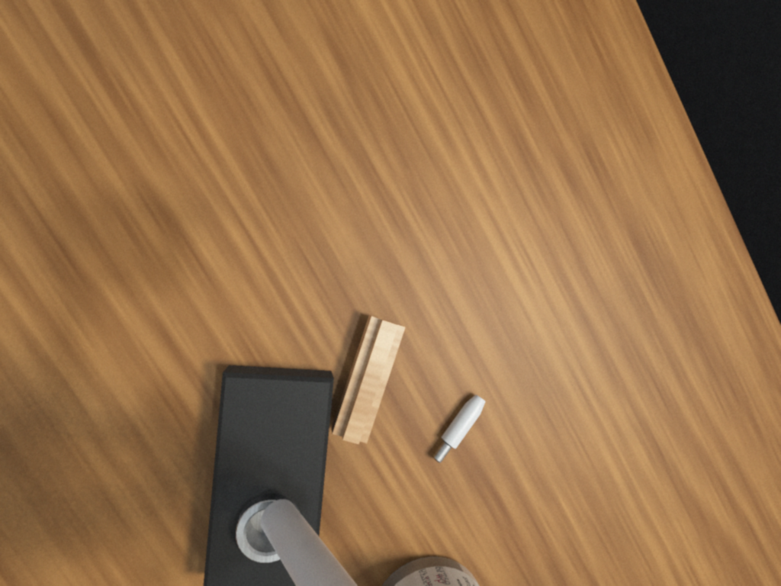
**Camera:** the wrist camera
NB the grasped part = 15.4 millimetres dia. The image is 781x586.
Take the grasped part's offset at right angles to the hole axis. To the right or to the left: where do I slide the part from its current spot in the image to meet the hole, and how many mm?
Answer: To the left, 4 mm
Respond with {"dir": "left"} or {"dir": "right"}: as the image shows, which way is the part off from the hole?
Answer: {"dir": "right"}
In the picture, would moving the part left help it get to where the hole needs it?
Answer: Yes
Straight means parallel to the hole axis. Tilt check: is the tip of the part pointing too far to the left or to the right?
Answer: left
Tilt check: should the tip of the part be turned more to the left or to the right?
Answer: right
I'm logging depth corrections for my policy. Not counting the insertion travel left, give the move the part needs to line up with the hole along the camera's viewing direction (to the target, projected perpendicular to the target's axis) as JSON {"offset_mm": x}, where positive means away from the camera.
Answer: {"offset_mm": 9}
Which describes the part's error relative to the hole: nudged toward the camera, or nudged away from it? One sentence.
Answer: It's nudged toward the camera.
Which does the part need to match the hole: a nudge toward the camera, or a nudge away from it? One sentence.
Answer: It needs a nudge away from the camera.
